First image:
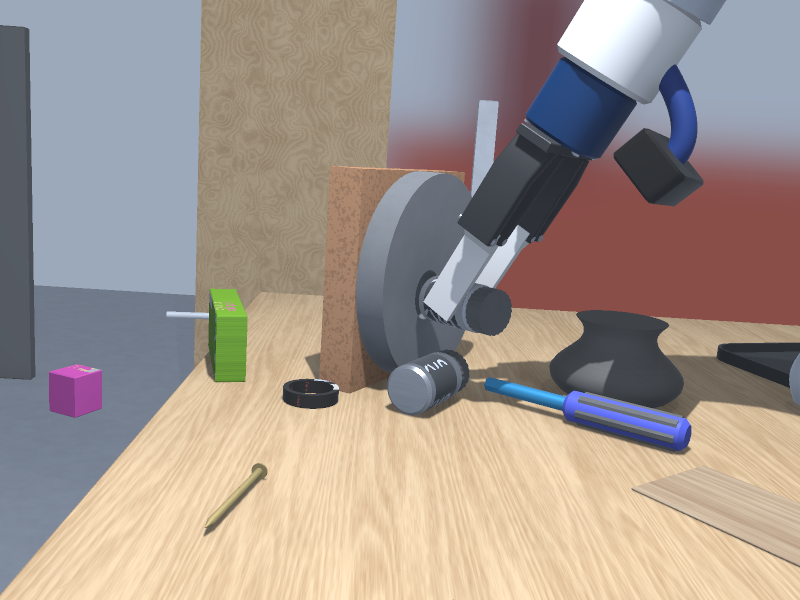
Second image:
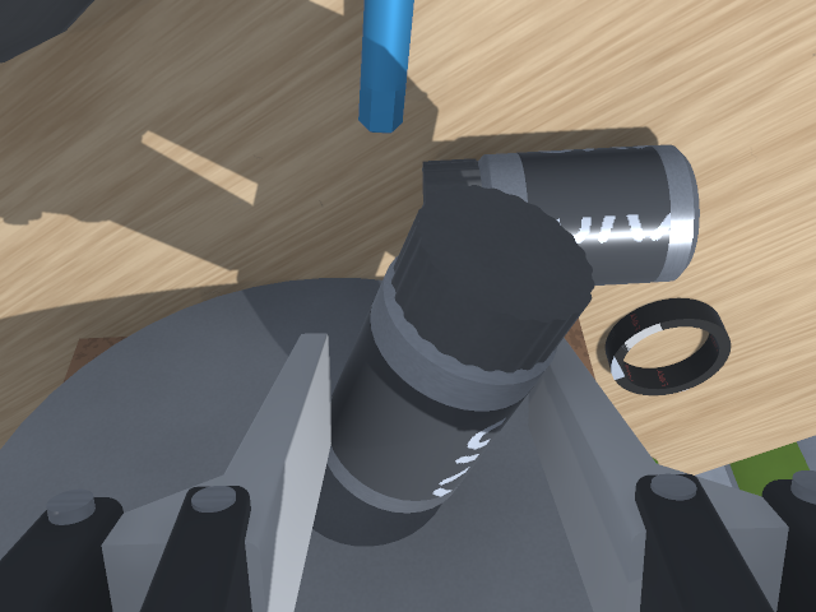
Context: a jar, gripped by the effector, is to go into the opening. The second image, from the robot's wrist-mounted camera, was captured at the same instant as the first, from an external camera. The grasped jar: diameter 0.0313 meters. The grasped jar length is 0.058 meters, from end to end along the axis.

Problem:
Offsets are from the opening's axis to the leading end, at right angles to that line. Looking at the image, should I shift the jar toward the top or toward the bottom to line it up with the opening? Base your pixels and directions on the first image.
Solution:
Shift it toward the top of the image.
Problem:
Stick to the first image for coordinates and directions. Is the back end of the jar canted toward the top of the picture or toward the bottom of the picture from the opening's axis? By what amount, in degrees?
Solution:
Down, 2.8°
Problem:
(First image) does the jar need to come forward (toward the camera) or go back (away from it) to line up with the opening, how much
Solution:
back, 4.9 mm
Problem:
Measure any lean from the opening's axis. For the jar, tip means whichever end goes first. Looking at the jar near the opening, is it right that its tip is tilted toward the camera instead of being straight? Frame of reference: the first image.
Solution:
No
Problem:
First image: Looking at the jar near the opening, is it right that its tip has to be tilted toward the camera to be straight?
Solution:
Yes
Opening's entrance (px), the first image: (427, 294)
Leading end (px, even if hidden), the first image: (434, 297)
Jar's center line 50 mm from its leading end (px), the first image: (486, 310)
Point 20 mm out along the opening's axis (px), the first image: (453, 299)
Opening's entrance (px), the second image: (369, 471)
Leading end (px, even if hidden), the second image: (391, 447)
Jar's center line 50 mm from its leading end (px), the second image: (487, 283)
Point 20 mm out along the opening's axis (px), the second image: (363, 415)
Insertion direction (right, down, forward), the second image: [0.01, 0.69, 0.72]
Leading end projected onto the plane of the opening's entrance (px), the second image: (392, 469)
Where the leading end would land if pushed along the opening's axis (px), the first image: (423, 296)
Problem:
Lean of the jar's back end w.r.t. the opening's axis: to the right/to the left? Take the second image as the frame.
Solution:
Right
